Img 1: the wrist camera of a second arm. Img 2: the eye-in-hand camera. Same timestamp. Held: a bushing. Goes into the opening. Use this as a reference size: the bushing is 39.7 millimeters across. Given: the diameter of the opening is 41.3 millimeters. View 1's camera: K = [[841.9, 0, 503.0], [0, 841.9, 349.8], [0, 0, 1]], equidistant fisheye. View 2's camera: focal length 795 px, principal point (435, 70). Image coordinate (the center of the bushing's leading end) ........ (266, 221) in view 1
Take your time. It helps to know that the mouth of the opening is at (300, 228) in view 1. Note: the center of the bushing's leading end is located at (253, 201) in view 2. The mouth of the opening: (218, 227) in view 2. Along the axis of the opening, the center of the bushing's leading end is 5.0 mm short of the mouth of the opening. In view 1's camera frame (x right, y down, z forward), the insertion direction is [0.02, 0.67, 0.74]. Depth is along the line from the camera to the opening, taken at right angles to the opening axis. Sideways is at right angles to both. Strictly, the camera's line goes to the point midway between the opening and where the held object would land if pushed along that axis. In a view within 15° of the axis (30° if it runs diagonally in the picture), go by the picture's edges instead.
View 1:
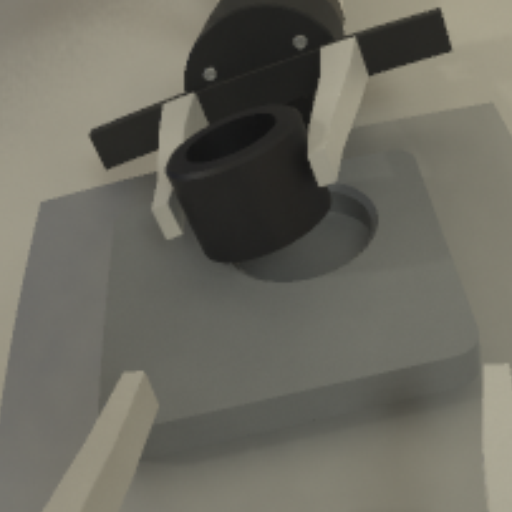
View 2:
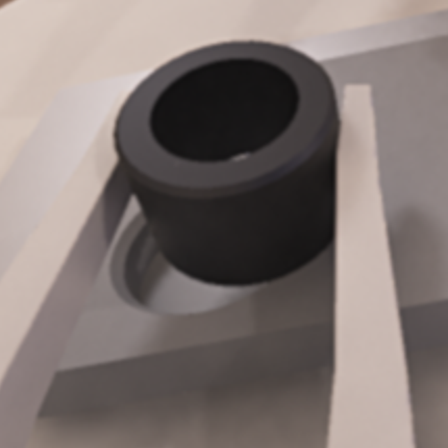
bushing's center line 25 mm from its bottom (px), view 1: (233, 144)
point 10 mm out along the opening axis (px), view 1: (293, 200)
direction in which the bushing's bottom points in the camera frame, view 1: [0.22, 0.75, 0.62]
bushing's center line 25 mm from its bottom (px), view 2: (228, 115)
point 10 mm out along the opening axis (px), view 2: (201, 191)
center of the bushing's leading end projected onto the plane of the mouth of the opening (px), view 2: (260, 219)
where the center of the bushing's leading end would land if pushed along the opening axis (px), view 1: (269, 234)

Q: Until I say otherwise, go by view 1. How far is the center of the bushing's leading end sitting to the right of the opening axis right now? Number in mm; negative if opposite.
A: -8.9

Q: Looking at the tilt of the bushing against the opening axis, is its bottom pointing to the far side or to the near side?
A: near side

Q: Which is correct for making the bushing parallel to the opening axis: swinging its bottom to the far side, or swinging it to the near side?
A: far side

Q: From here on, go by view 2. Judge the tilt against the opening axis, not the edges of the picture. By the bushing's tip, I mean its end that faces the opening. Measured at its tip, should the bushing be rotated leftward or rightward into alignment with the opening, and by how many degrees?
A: Rightward, 4°

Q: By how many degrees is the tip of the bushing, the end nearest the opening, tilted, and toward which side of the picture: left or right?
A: 4° to the left
